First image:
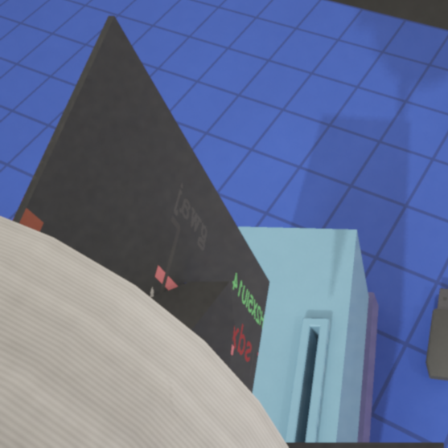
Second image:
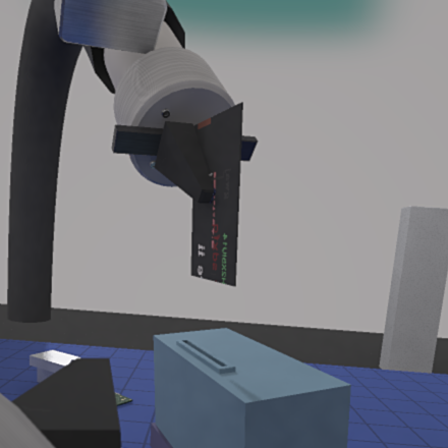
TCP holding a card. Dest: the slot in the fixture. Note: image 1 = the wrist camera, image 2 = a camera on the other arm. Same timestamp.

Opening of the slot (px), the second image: (202, 351)
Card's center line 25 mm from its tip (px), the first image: (219, 346)
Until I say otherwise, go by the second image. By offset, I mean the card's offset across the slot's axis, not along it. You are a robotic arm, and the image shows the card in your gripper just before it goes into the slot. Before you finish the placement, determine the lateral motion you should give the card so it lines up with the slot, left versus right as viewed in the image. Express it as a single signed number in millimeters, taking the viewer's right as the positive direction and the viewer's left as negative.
-4.7 mm
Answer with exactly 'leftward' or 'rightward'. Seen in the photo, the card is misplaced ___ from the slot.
rightward
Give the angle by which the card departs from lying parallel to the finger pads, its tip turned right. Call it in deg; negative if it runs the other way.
-2
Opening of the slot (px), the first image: (303, 411)
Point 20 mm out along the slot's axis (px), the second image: (202, 316)
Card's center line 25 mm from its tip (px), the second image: (212, 234)
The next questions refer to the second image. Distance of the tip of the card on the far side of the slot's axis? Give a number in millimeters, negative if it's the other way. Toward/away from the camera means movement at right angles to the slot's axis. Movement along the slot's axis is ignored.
3.3
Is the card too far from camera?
Yes
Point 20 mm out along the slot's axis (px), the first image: (291, 395)
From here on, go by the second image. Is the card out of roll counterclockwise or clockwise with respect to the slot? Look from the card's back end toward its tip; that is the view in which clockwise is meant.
Counterclockwise
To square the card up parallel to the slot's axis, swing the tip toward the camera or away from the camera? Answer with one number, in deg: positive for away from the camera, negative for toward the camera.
0
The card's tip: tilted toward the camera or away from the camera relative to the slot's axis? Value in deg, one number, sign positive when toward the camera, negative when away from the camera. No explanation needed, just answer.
0
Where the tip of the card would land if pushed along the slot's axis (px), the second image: (211, 350)
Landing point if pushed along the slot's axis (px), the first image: (285, 414)
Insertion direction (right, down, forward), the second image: [0.01, 0.98, 0.18]
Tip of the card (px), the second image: (211, 280)
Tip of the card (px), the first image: (252, 380)
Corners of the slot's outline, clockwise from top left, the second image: (182, 340), (187, 339), (228, 365), (222, 366)
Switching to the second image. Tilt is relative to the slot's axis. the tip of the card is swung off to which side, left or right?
left
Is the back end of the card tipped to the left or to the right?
right
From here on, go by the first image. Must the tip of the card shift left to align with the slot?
No
